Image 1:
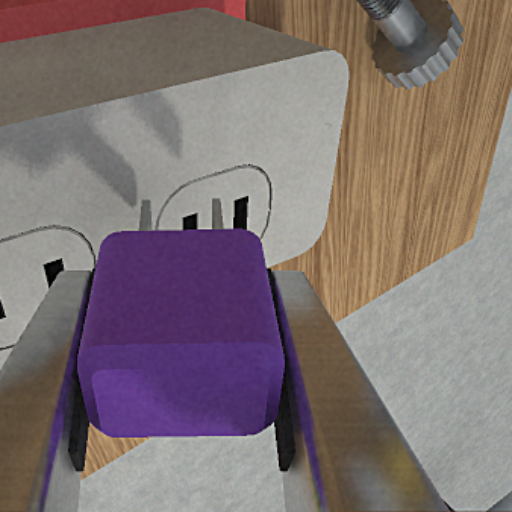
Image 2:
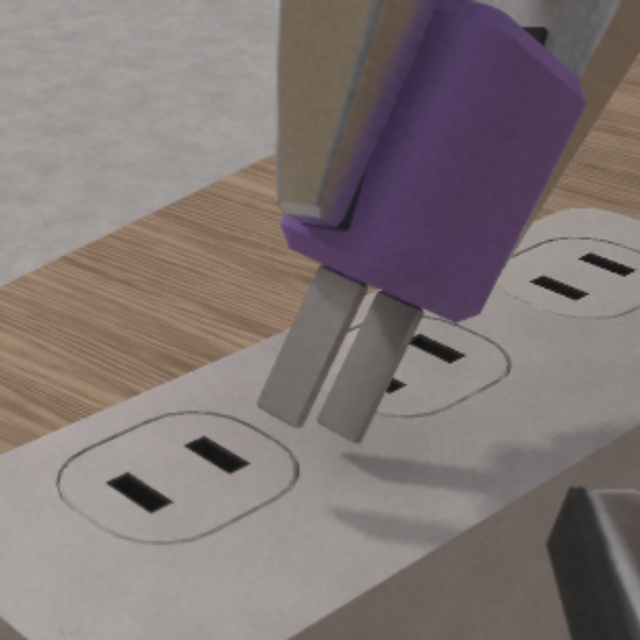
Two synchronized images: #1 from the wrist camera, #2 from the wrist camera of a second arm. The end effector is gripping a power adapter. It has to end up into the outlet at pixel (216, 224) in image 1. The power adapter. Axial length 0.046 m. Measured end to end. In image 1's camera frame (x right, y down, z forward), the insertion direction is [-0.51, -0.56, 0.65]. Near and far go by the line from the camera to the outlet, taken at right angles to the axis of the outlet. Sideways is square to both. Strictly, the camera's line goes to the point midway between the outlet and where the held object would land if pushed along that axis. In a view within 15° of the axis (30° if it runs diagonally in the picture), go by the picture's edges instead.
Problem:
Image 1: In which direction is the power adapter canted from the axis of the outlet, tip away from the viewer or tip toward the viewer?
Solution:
Away
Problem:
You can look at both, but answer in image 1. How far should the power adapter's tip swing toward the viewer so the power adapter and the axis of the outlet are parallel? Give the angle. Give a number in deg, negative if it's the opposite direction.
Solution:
21.3
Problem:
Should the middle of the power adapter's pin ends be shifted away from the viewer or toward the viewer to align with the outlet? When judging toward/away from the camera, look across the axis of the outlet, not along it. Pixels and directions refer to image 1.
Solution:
Away
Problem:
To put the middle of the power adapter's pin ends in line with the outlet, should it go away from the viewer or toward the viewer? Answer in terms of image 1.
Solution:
Away
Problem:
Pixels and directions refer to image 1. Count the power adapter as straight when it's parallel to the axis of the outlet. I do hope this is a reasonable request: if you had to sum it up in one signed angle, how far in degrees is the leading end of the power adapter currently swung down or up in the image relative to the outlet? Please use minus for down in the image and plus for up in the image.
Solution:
+22.2°
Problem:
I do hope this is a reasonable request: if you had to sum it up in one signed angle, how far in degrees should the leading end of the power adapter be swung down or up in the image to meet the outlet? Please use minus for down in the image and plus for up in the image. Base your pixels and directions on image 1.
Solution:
-22.2°
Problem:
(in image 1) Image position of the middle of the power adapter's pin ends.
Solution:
(181, 213)
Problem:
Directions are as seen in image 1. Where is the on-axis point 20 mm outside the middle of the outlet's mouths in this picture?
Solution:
(274, 270)
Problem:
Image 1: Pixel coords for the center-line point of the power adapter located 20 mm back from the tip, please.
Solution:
(181, 277)
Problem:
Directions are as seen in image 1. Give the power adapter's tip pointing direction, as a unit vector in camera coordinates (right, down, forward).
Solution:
[0.00, -0.66, 0.75]
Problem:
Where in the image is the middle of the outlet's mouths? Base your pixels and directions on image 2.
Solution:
(178, 473)
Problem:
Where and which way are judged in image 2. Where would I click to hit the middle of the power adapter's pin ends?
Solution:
(308, 426)
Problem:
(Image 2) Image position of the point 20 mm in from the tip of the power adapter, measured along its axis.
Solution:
(384, 265)
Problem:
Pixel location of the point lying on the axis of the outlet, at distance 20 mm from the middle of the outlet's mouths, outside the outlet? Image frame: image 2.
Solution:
(183, 322)
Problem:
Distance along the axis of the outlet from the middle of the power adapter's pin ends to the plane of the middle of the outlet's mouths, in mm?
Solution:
6 mm
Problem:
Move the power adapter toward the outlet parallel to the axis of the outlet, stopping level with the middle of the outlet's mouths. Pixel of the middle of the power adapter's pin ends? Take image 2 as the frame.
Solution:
(303, 471)
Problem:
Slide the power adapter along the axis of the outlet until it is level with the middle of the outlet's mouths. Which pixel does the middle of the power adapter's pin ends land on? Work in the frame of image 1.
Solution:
(164, 199)
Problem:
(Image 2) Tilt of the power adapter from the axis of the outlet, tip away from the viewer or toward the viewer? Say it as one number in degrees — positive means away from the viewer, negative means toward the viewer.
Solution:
-23.0
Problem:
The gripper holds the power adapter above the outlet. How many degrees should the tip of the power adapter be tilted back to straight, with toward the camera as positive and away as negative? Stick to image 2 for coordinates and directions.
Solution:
-23.0°
